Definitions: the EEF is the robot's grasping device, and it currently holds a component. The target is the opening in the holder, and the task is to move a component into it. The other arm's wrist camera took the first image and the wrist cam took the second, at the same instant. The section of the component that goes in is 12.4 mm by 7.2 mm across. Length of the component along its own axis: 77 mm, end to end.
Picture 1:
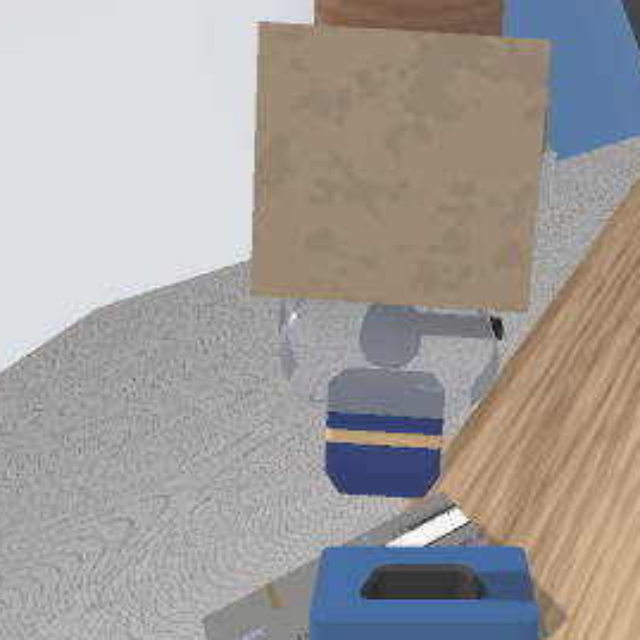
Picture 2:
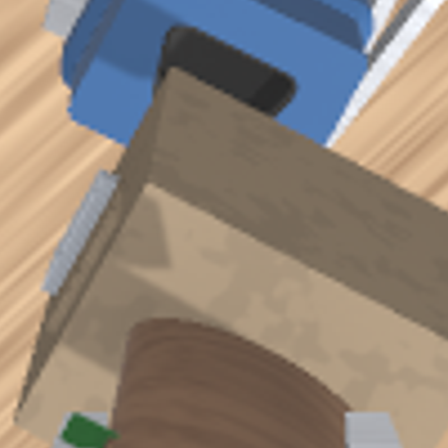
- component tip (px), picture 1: (381, 487)
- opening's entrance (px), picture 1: (423, 581)
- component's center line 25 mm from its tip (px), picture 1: (394, 265)
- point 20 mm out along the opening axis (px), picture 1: (423, 412)
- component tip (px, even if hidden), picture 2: (264, 150)
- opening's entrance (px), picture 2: (218, 87)
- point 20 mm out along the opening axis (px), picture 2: (220, 166)
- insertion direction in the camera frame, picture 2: [-0.01, -0.19, 0.98]
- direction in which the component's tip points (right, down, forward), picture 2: [0.04, -0.17, 0.99]
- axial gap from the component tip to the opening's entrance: 0.0114 m
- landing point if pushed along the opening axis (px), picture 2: (261, 105)
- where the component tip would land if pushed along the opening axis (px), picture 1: (382, 582)
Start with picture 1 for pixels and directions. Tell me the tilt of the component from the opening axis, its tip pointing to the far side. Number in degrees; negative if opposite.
0
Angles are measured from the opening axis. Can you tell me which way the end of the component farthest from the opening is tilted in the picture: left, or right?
Right
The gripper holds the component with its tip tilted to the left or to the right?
The tip is tilted to the left.
